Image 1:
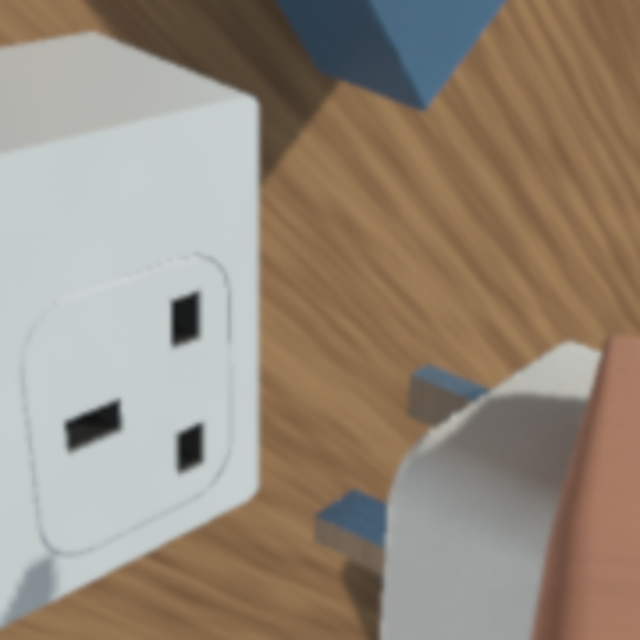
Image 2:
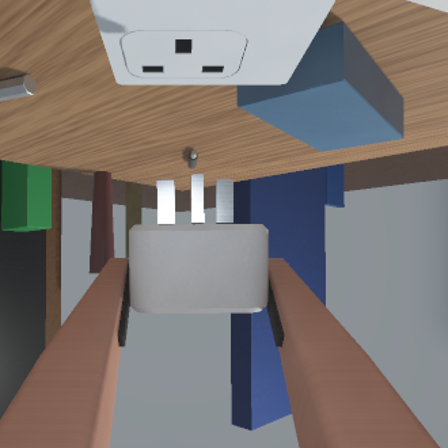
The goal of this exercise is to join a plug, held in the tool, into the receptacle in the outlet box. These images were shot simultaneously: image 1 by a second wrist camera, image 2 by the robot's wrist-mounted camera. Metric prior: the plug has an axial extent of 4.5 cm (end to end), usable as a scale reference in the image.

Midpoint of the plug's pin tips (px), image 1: (367, 488)
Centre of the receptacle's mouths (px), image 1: (137, 408)
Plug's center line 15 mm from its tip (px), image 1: (461, 531)
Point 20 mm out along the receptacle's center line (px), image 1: (233, 464)
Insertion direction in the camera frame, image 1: [-0.79, -0.43, 0.43]
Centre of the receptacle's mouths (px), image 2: (183, 57)
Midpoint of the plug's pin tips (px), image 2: (196, 177)
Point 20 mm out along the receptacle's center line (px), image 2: (183, 114)
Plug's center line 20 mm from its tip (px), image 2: (196, 233)
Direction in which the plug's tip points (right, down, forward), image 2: [-0.01, -1.00, -0.07]
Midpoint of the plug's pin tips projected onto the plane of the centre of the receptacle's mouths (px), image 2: (196, 62)
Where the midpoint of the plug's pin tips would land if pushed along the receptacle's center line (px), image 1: (157, 371)
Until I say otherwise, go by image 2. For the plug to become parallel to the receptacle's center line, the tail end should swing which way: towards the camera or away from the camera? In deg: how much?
6 degrees towards
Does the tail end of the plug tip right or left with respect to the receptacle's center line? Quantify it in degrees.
0 degrees
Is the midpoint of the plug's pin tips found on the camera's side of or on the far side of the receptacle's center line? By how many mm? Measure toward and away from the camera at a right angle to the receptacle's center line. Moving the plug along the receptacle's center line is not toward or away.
4.1 mm to the far side
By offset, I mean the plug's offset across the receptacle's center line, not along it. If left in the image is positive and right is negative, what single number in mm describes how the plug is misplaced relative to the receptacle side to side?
-4.5 mm
